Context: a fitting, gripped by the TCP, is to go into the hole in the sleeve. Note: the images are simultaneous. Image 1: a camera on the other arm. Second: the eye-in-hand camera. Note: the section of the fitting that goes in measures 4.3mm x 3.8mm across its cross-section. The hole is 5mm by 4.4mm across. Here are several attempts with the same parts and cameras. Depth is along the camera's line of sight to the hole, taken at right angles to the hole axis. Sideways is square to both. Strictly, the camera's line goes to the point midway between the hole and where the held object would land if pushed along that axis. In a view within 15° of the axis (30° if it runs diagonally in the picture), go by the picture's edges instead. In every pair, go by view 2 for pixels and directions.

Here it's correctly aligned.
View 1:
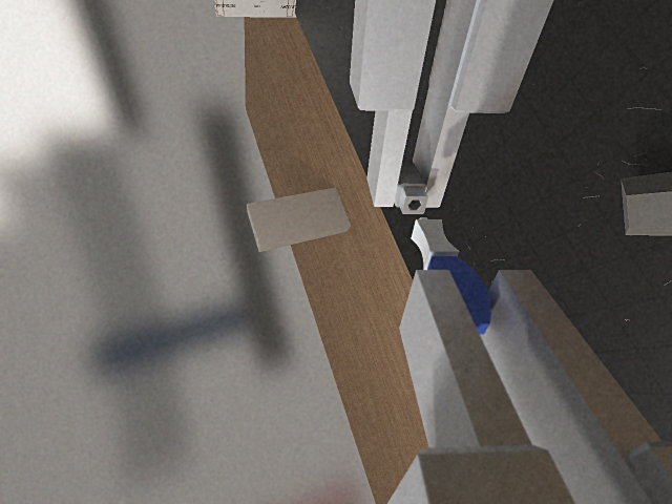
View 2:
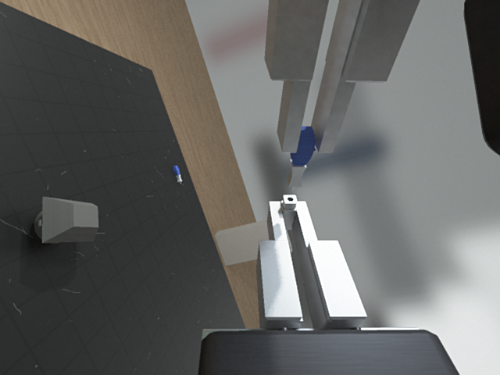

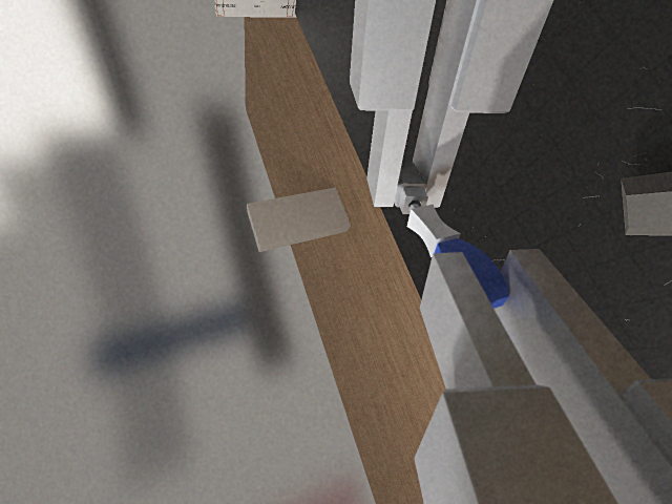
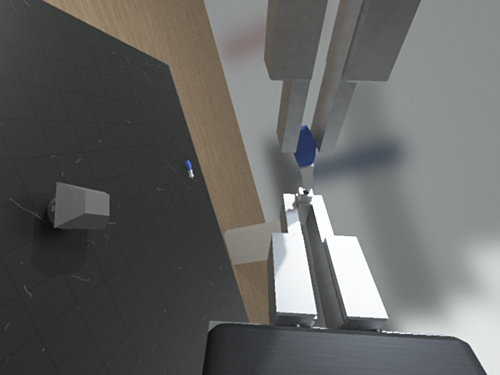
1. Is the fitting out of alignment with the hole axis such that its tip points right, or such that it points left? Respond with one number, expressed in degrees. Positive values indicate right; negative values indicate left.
+17

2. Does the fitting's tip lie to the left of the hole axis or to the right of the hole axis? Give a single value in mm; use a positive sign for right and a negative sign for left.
+1

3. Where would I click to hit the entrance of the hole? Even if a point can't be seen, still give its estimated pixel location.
[306, 192]

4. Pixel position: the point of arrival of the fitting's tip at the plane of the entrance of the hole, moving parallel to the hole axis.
[308, 192]

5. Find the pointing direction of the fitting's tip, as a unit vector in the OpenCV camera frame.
[0.25, 0.78, 0.57]

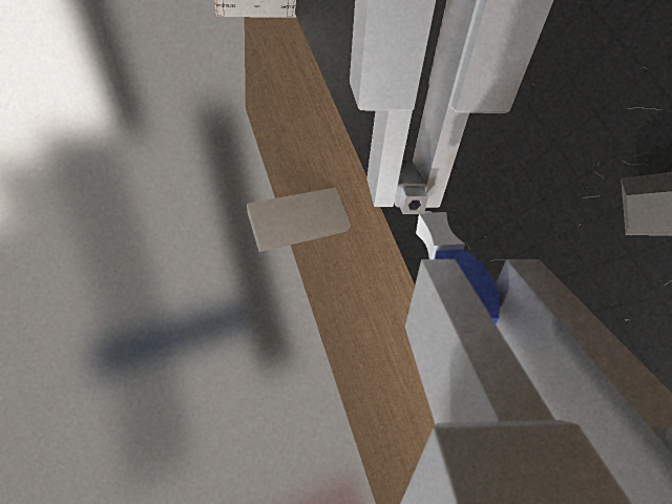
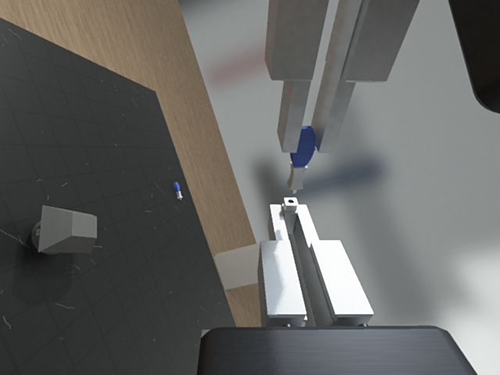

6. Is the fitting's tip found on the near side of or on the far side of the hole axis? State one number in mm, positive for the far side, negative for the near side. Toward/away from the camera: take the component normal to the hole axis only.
-3

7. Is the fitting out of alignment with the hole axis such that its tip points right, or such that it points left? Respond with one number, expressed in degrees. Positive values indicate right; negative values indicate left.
0

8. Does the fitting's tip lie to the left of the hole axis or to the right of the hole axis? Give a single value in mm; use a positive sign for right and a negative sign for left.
+1

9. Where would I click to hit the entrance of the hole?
[291, 201]

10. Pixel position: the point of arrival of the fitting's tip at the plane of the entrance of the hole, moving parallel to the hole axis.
[291, 204]

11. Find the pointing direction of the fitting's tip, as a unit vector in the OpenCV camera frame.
[-0.02, 0.81, 0.59]
